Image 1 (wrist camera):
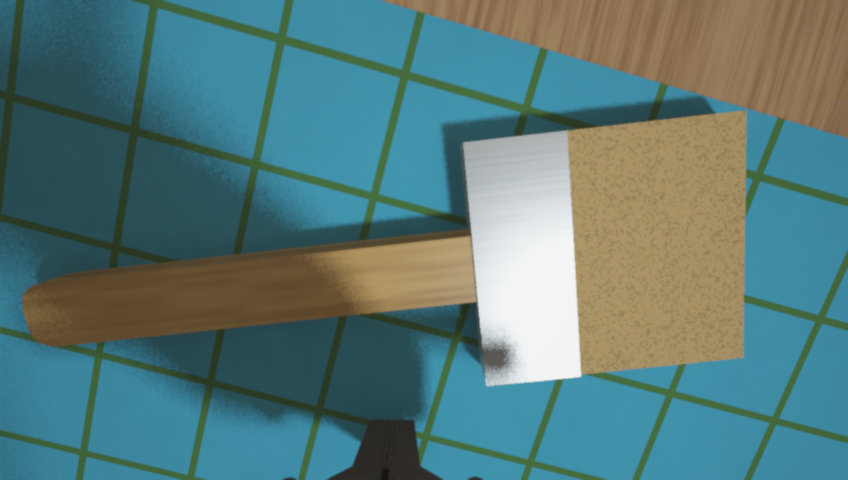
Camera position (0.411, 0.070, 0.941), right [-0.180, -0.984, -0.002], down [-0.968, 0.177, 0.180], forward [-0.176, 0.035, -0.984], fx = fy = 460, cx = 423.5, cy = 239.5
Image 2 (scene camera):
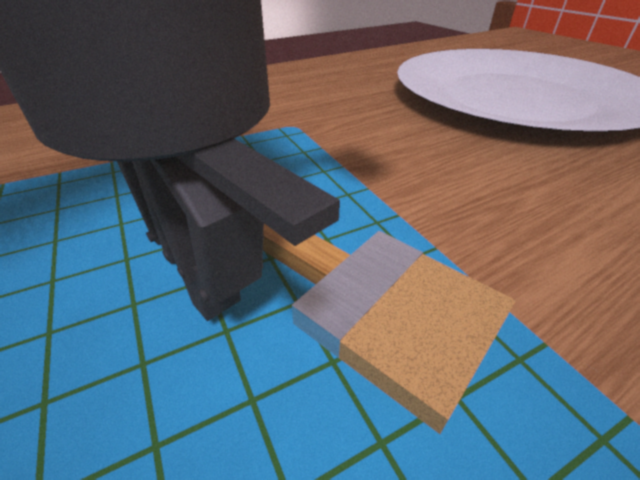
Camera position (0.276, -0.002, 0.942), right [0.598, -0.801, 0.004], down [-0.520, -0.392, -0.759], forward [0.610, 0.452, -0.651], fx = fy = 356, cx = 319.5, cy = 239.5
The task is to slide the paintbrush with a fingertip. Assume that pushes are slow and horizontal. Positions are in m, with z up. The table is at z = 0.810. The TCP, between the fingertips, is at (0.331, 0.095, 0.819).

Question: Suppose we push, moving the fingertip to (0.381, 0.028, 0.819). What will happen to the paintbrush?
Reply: It slides, and turns counterclockwise by about 15° (seen from above).
